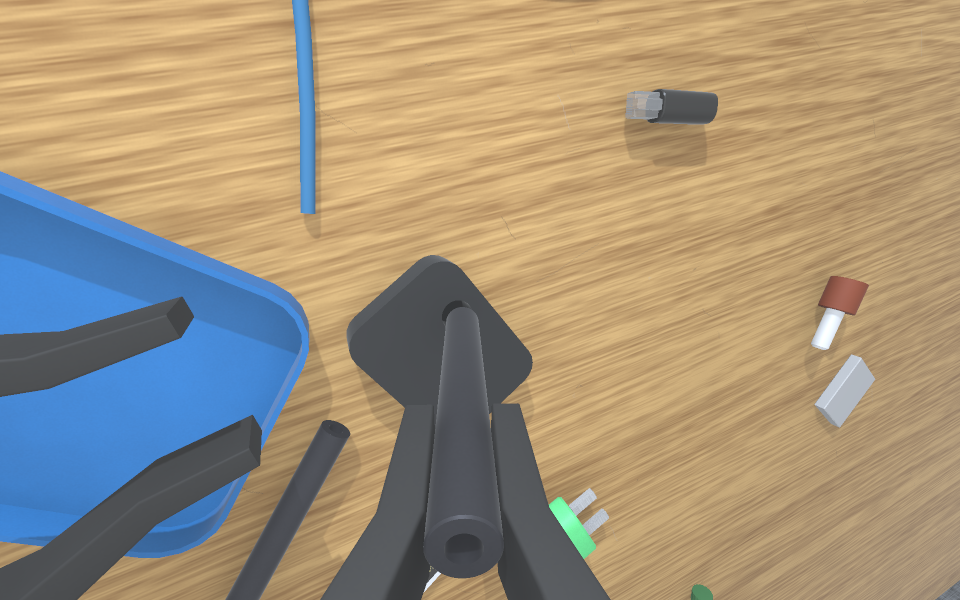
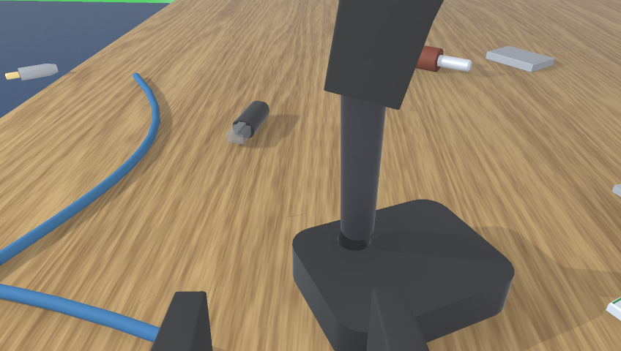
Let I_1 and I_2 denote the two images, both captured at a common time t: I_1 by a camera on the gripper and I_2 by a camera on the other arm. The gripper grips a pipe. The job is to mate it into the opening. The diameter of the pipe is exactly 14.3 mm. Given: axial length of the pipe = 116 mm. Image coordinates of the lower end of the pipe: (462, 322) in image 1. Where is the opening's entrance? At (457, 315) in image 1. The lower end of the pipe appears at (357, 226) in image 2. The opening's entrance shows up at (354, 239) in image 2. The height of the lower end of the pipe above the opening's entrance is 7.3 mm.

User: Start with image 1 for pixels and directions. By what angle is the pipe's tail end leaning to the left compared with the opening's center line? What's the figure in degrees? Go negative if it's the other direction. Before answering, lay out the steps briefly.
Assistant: Tip at (462, 322)
50 mm back along its center line: (462, 374)
If it were straight, that would be at (509, 367)
The difference has a component of 44.7 px to the left
At about 2.86 px/mm, that's 44.7 / 2.86 = 15.6 mm
Its tail end leans asin(15.6 / 50) = 18° that way, so its tip points to the right
So: 18

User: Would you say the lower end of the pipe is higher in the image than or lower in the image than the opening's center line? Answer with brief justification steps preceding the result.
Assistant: Tip at (462, 322), opening at (457, 315)
Gap along the axis ≈ 7.3 mm
Pushed straight in, it lands at (457, 317)
Its miss has a component of 1.9 px toward the bottom of the picture
Scale that way ≈ 2.09 px/mm
Offset = 1.9 / 2.09 = 0.9 mm
So: Lower

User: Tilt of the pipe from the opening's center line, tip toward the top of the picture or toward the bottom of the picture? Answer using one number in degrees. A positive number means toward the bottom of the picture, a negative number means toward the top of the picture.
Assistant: -1
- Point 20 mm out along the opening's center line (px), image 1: (472, 329)
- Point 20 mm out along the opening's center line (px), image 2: (356, 201)
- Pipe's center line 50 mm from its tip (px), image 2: (361, 144)
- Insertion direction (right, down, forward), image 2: [-0.01, 0.85, 0.52]
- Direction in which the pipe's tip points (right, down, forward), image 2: [0.05, 0.65, 0.76]
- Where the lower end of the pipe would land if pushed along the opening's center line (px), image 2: (356, 239)

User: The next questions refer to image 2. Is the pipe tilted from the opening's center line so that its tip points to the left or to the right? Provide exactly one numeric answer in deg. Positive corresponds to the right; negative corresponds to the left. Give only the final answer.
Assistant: 1
